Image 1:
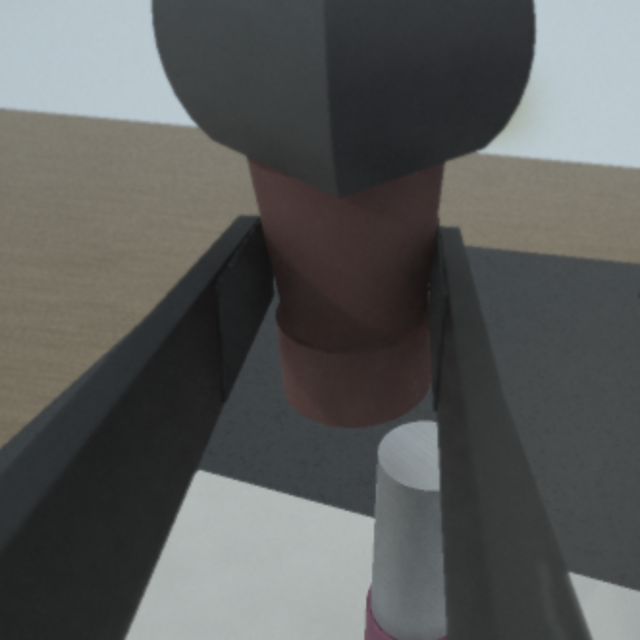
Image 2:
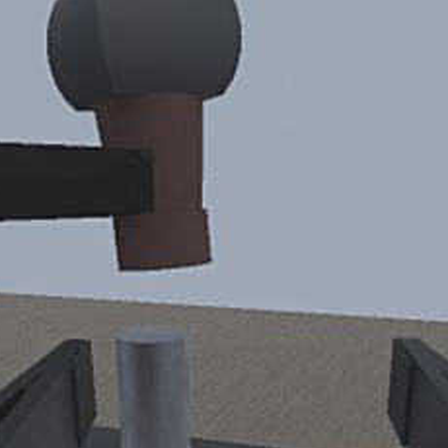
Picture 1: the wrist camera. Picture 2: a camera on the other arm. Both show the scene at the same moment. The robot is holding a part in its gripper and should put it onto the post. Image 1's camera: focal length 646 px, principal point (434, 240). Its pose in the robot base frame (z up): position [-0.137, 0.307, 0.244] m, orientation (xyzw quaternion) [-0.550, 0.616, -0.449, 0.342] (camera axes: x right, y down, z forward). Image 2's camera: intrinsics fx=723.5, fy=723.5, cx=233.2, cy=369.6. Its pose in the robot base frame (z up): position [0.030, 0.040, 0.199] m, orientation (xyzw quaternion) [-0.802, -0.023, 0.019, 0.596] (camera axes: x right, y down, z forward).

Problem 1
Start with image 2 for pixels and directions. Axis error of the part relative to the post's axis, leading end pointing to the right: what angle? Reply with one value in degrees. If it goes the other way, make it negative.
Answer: 4
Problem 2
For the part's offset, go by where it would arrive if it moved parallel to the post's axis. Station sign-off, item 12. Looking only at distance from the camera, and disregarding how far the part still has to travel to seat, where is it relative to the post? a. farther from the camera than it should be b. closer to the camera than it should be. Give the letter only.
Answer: a
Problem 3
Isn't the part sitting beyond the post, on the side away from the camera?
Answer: Yes
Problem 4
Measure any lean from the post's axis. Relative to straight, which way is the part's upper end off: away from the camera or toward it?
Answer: Its upper end is off away from the camera.
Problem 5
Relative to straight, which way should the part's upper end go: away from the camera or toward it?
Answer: Its upper end should go toward the camera.
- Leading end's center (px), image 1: (358, 376)
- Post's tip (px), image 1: (429, 453)
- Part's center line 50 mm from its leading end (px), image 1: (349, 172)
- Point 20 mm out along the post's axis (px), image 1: (435, 383)
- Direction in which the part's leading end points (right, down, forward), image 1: [-0.02, 0.89, 0.45]
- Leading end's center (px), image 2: (165, 266)
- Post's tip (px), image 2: (151, 333)
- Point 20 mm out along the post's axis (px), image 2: (149, 275)
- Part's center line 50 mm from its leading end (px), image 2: (150, 120)
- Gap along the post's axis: 20.5 mm
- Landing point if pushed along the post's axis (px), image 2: (167, 322)
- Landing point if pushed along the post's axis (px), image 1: (356, 449)
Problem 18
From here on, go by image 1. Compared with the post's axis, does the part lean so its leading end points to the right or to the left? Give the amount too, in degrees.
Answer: Right, 3°
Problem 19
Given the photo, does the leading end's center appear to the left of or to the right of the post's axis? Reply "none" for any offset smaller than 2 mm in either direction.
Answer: Left
